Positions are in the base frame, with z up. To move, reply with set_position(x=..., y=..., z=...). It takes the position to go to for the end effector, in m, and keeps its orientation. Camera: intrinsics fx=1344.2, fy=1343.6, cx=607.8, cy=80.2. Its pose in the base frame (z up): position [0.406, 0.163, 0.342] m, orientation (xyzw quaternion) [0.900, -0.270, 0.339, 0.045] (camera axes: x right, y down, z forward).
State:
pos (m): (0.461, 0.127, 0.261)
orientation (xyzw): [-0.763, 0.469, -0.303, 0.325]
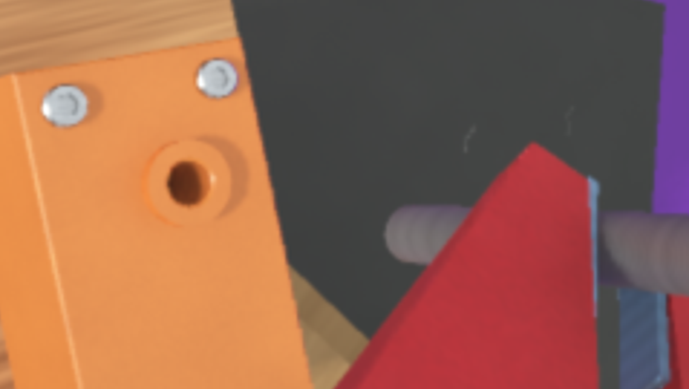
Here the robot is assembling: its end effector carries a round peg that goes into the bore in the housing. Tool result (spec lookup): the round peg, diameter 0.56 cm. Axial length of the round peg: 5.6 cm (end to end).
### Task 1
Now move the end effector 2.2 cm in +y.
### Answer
set_position(x=0.461, y=0.149, z=0.261)

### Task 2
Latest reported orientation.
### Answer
[-0.763, 0.469, -0.303, 0.325]

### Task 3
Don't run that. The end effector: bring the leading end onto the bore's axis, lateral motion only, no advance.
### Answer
set_position(x=0.469, y=0.131, z=0.261)
